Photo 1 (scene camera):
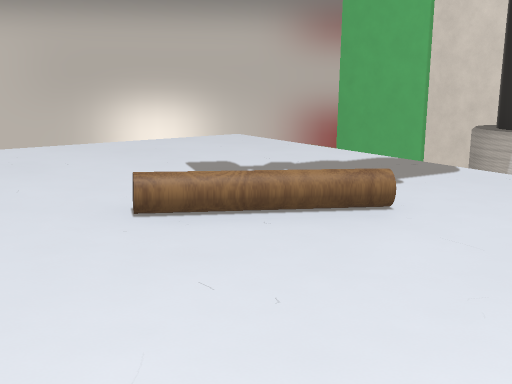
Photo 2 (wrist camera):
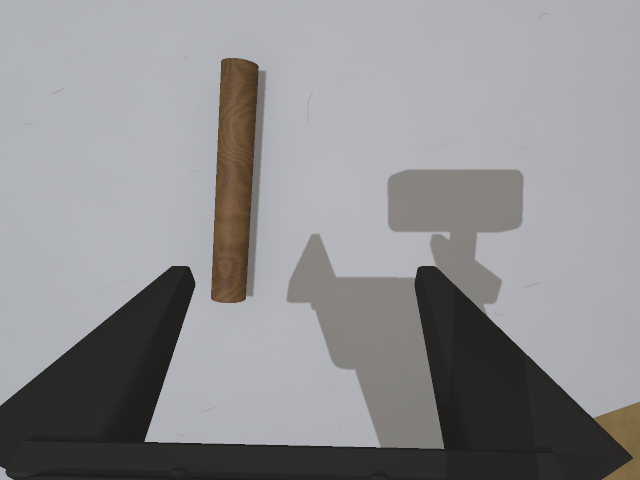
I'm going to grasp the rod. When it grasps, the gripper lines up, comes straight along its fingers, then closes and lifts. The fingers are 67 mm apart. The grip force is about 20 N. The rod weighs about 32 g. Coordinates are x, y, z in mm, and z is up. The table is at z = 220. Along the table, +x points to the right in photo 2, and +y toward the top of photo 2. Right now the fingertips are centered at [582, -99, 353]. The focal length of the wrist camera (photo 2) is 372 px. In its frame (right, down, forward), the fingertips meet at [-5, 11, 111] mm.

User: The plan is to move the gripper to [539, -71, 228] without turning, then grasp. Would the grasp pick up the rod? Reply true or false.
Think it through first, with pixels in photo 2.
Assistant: Open fingertips: [198, 188] and [304, 187]
Their height above the table: 8 mm
Way in: clear.
The fingers overlap it by 20 mm from their tips.
Width at the pads: 21 mm
Once gripped, the pads press on it head-on.
Weight: about 32 g
Center of mass: [234, 185]
The pads can hold that.
Answer: true
